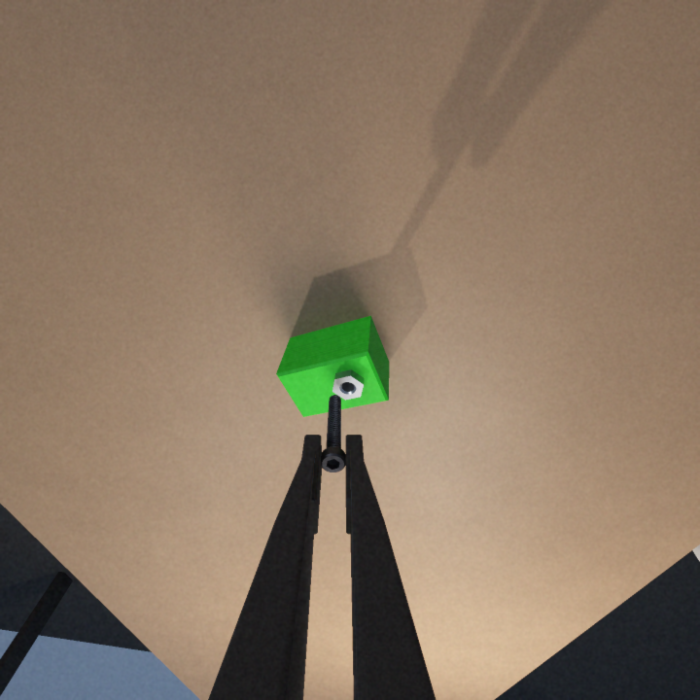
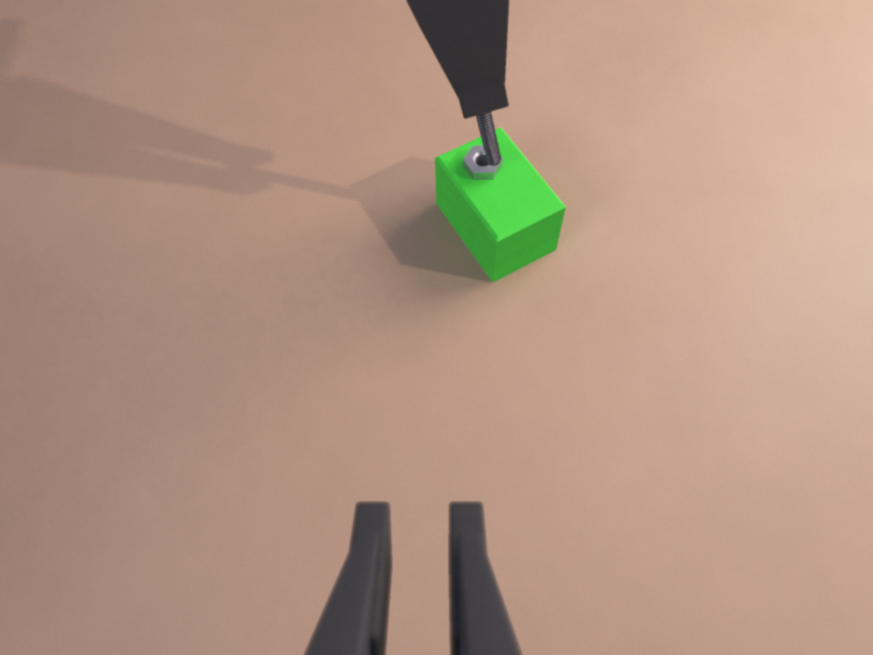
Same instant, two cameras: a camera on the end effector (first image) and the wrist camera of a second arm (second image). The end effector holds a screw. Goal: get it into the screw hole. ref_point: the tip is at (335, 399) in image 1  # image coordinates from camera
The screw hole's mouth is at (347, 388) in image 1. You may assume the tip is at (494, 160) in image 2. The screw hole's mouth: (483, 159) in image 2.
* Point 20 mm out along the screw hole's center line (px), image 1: (343, 420)
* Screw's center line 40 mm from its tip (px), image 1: (333, 459)
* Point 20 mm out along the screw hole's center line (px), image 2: (484, 124)
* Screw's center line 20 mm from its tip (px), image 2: (485, 123)
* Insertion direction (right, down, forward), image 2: [0.02, 0.46, 0.89]
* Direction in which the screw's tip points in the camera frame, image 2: [0.23, 0.51, 0.83]
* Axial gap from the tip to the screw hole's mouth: 0.5 cm
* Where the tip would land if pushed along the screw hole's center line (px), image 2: (493, 168)
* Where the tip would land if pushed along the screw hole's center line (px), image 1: (336, 392)
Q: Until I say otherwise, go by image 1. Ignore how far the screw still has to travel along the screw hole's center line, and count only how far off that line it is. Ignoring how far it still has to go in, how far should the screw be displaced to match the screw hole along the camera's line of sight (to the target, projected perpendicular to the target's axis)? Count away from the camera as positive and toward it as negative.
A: -4 mm
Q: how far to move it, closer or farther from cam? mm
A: closer, 4 mm
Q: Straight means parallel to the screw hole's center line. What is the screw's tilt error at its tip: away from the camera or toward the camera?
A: The tip is off by 12° away from the camera.
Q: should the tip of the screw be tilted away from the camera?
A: no
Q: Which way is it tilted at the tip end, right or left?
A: left
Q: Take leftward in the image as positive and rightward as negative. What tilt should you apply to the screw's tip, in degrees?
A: -5°
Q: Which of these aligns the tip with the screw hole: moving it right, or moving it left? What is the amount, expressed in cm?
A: Right, 0.5 cm
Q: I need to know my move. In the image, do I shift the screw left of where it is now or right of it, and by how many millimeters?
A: Right of it, 5 mm
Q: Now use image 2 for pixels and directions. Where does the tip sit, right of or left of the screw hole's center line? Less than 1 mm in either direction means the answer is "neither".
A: Right
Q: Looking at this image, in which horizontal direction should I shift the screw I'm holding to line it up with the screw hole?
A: To the left.
